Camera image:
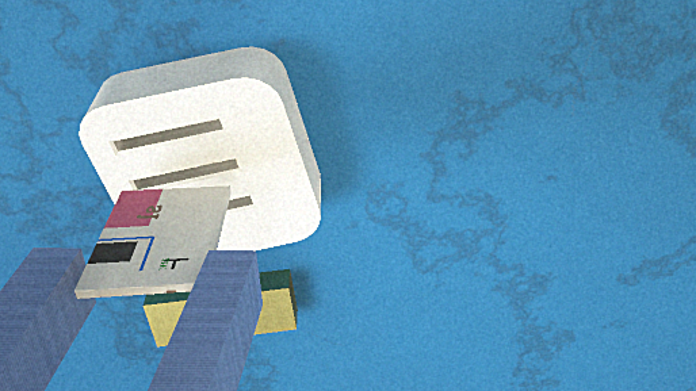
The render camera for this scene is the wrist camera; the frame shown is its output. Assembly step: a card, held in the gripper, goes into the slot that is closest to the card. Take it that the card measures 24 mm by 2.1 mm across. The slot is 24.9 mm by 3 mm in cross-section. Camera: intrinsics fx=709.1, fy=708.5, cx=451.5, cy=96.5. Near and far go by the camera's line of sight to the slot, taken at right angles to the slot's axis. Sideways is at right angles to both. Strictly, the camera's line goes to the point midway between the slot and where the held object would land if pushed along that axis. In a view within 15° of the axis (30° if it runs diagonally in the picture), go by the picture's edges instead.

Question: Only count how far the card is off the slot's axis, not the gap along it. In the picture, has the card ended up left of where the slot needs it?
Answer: Yes

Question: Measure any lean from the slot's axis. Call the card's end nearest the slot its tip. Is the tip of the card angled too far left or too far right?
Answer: Too far right

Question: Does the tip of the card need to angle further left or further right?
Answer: Further left

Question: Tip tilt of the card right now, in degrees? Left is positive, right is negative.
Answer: -2.0°

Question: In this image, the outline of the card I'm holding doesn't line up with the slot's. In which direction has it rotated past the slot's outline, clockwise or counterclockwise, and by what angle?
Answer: Clockwise, 10.9°.

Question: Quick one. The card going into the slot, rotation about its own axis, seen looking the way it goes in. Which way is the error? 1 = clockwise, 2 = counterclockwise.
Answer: 1

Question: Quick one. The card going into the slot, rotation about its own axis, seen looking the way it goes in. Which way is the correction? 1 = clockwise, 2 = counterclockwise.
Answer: 2

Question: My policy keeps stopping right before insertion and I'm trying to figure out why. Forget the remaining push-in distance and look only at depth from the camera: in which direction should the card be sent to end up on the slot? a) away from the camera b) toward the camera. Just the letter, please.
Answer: a
